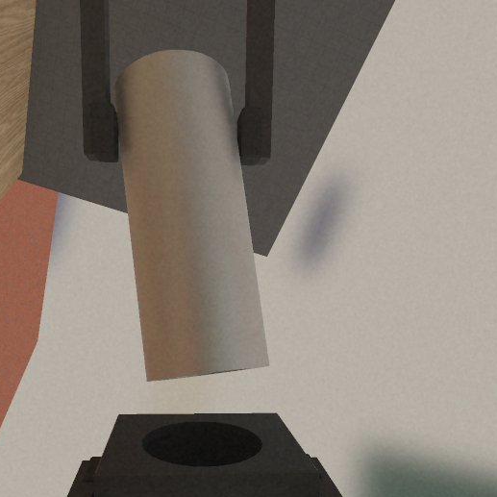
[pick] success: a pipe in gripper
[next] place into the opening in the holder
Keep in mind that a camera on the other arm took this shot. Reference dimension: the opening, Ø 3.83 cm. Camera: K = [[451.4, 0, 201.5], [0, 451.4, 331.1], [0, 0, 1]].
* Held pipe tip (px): (208, 373)
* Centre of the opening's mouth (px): (202, 441)
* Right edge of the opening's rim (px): (261, 441)
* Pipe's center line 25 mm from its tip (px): (197, 294)
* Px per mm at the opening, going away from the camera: 1.2
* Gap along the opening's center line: 23 mm
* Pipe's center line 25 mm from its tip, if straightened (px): (209, 292)
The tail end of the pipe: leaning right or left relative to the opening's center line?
Left
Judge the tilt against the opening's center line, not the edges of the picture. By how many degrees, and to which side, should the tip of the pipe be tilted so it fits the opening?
8° to the left
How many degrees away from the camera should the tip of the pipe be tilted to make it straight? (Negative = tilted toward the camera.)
14°
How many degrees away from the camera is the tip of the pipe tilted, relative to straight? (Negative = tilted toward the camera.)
-14°
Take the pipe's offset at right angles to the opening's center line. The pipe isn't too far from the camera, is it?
No, it isn't.
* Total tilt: 16 deg
